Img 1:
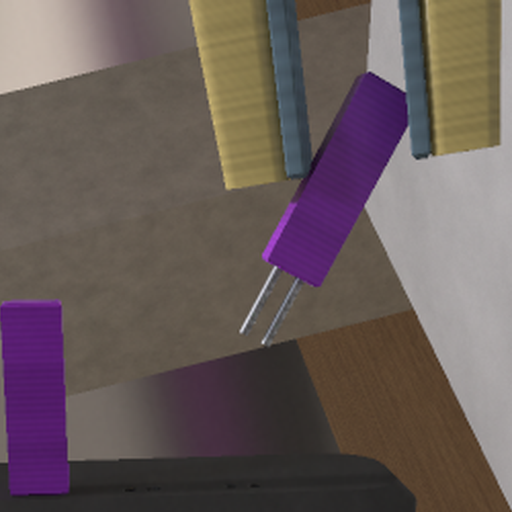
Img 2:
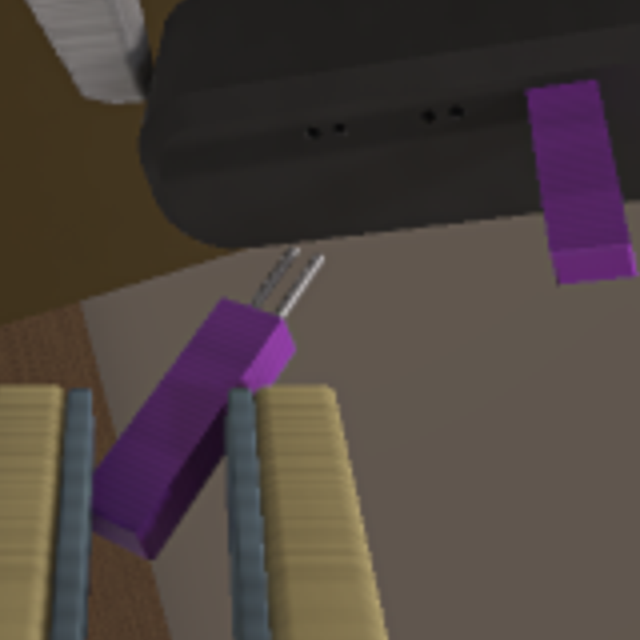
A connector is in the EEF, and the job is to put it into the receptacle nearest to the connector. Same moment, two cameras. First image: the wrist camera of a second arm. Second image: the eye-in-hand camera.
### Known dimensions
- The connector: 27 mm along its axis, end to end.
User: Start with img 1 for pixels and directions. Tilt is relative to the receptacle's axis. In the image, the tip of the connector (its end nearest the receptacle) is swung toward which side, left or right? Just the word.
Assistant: left
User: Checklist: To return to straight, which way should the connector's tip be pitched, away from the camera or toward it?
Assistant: The tip should be pitched 5° away from the camera.
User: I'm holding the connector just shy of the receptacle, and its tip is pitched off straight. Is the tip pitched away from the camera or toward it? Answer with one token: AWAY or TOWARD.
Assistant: TOWARD
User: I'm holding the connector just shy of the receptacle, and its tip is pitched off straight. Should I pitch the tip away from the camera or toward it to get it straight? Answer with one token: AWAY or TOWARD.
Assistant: AWAY
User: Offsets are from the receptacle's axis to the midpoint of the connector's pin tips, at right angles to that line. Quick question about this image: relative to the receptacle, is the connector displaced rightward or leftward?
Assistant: It's displaced rightward.
